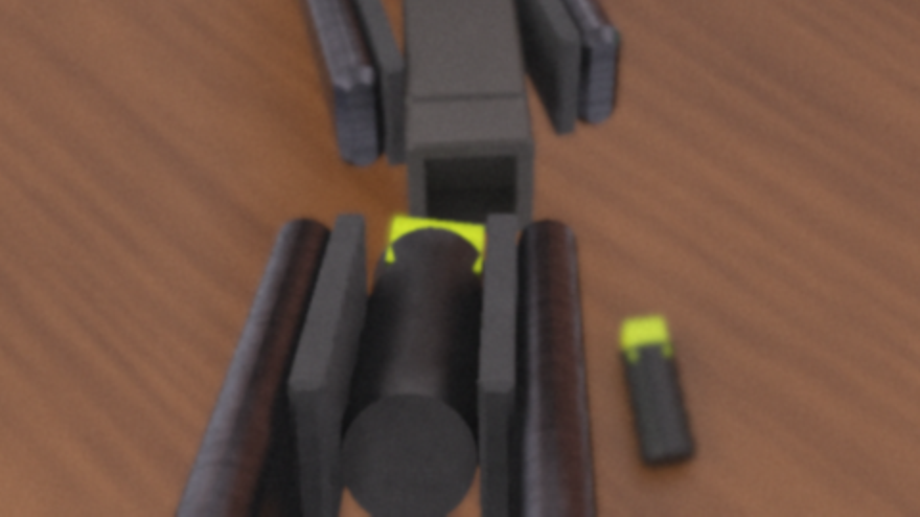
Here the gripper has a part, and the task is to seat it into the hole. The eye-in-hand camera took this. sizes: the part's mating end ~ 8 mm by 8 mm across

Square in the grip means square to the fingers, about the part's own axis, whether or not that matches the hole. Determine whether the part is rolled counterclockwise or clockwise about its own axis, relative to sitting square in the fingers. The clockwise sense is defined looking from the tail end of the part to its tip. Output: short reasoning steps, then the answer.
Across its tip, its midline runs from (393, 254) to (476, 263)
Square in the fingers, that would run from (393, 258) to (476, 259)
So it's rolled about 7° clockwise
=> Clockwise
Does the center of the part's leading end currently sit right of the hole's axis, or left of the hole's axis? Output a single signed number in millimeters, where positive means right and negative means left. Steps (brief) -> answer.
Tip at (435, 259), hole at (471, 191)
Gap along the axis ≈ 11.4 mm
Pushed straight in, it lands at (431, 174)
Its miss has a component of 39.1 px left
Scale that way ≈ 10.15 px/mm
Offset = 39.1 / 10.15 = 3.9 mm
=> -3.9
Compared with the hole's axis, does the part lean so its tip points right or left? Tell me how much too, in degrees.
Right, 5°
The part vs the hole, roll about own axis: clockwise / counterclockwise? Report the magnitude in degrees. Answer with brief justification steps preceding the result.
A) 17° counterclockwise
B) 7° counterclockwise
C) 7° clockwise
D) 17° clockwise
Across its tip, its midline runs from (393, 254) to (476, 263)
Matched to the hole, that would run from (393, 258) to (476, 259)
So it's rolled about 7° clockwise
=> C
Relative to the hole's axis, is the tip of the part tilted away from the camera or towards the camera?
Away
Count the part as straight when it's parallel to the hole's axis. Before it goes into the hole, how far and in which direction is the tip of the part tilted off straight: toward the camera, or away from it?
17° away from the camera
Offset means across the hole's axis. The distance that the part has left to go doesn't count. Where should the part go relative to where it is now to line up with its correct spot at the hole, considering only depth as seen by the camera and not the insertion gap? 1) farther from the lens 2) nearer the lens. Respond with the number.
1
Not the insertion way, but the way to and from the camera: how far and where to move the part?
2.7 mm farther from the camera
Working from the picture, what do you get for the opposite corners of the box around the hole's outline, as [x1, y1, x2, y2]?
[423, 154, 517, 226]
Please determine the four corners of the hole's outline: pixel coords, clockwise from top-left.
(423, 158), (517, 154), (516, 221), (426, 226)
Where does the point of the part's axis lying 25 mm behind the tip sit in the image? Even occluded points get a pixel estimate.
(413, 426)
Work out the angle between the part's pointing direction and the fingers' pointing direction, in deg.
0°
